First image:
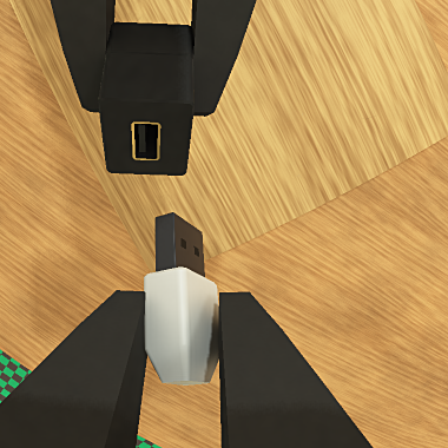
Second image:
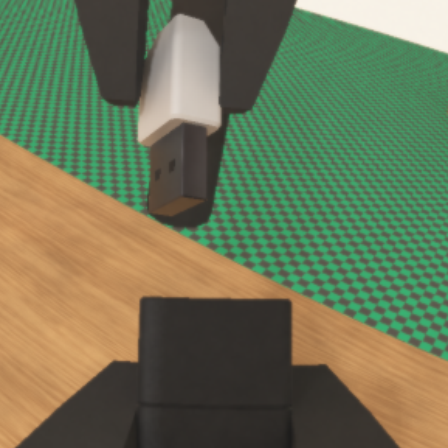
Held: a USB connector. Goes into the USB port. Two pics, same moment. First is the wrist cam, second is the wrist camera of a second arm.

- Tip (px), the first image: (179, 224)
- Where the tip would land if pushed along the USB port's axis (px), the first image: (179, 162)
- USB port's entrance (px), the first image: (146, 142)
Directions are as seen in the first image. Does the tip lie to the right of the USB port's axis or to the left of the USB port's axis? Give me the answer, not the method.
Right
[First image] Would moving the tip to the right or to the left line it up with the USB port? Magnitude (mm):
Left, 7.3 mm
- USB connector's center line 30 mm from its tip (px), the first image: (185, 370)
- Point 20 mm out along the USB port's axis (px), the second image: (222, 168)
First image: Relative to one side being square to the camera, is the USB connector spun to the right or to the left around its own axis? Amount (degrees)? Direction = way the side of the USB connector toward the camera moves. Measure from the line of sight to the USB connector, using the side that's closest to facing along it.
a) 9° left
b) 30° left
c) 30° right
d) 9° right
b
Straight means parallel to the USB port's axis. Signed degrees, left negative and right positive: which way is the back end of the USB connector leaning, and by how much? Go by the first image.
+2°
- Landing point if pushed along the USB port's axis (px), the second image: (173, 306)
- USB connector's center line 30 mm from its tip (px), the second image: (180, 40)
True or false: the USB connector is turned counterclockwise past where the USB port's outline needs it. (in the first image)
True
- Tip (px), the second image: (176, 207)
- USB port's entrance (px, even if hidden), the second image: (219, 304)
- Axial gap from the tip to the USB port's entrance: 15.6 mm
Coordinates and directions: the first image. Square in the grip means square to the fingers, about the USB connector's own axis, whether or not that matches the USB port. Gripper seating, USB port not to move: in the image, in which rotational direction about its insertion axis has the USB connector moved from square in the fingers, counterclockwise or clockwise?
Counterclockwise
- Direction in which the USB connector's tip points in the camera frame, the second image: [0.02, 0.92, -0.39]
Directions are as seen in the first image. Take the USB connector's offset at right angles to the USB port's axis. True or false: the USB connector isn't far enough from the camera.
False
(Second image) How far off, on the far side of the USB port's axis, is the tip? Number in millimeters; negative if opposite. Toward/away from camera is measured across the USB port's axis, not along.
+7.7
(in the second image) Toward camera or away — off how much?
7.7 mm away from the camera.
